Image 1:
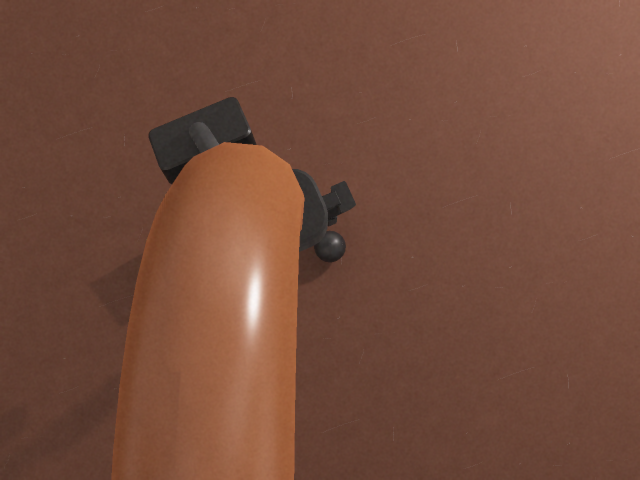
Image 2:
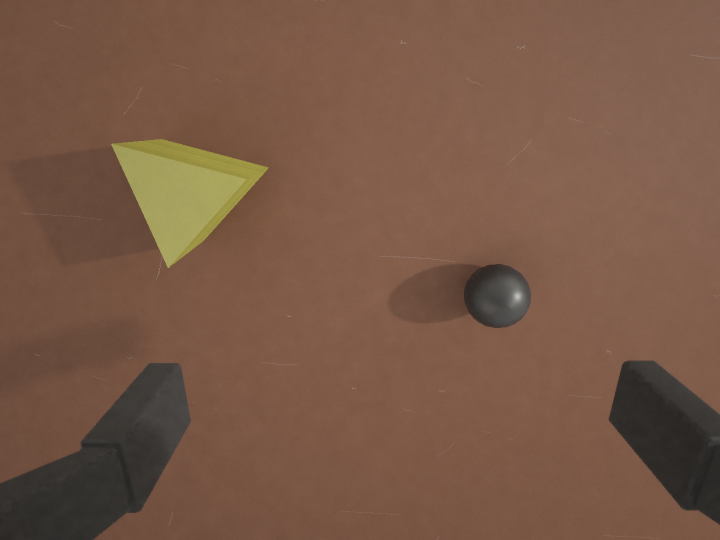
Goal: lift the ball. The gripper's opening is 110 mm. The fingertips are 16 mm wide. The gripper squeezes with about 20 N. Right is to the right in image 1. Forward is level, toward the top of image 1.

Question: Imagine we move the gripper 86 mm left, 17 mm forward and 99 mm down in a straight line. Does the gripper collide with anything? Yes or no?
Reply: No
